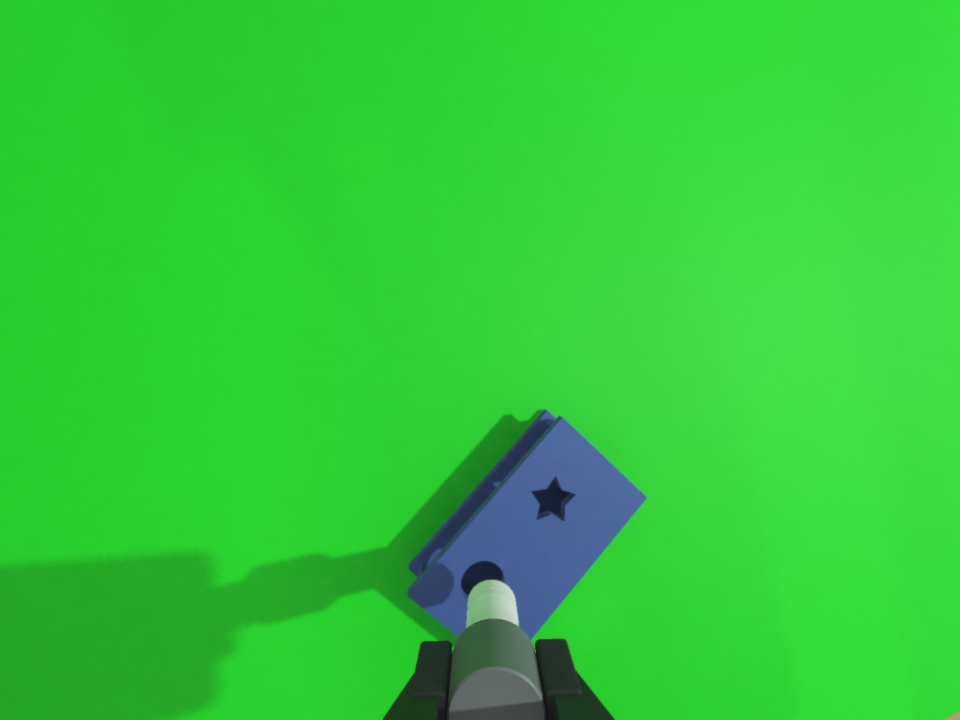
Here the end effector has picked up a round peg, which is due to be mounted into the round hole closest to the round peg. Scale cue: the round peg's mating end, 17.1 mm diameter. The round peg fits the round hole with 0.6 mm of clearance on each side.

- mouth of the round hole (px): (482, 583)
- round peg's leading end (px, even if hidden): (491, 600)
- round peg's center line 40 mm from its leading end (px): (495, 701)
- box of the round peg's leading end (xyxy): [473, 582, 509, 617]
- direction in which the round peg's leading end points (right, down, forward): [0.01, -0.01, 1.00]
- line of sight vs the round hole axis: 32.8 deg
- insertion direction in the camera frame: [-0.15, -0.01, 0.99]
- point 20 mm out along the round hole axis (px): (492, 616)
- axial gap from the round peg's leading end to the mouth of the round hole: 1.86 cm
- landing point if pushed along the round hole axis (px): (482, 570)

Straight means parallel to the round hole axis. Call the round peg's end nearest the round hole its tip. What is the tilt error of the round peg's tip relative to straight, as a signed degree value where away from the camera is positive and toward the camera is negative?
+2.7°

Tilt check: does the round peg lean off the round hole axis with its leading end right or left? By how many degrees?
right, 9.2 deg

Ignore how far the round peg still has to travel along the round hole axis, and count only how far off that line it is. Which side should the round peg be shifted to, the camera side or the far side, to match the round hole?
The far side, 5.0 mm.

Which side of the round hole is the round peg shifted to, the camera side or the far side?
The camera side, 5.0 mm.
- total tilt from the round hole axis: 9.5 deg
